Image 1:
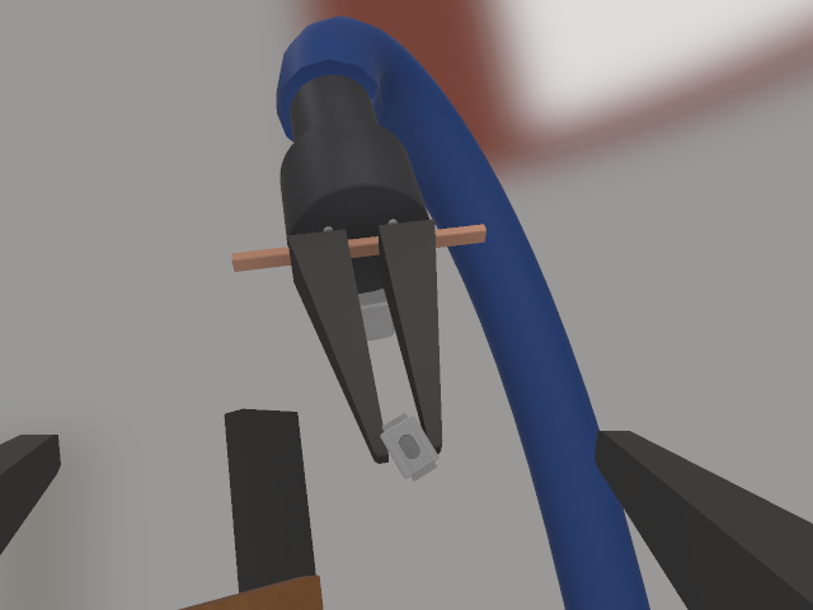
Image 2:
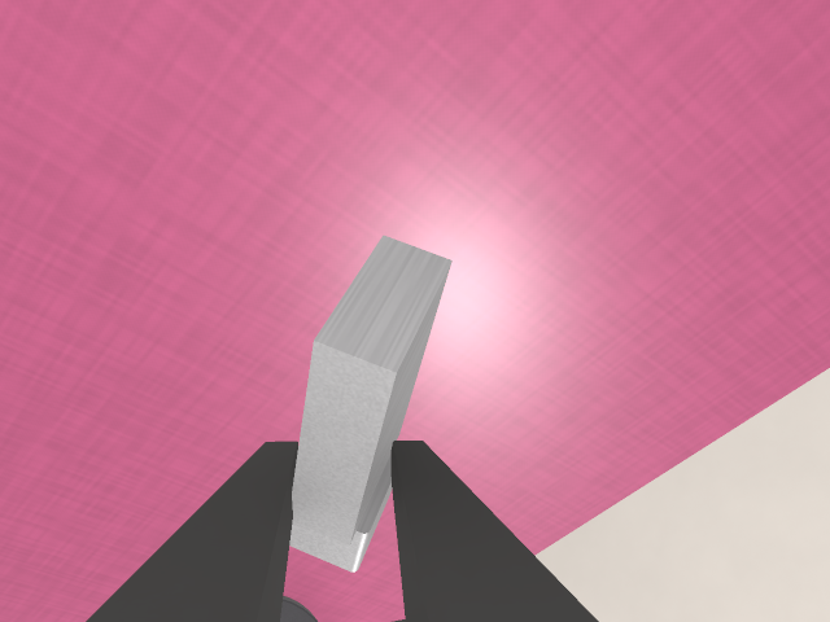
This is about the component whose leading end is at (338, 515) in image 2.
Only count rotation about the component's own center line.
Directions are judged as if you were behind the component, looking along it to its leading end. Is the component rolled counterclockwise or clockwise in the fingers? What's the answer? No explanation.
Clockwise
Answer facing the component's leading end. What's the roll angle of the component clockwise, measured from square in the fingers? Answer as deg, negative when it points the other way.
-22
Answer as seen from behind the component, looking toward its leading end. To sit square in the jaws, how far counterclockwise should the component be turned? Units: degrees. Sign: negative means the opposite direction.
22
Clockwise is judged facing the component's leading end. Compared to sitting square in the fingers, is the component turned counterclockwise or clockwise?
Counterclockwise
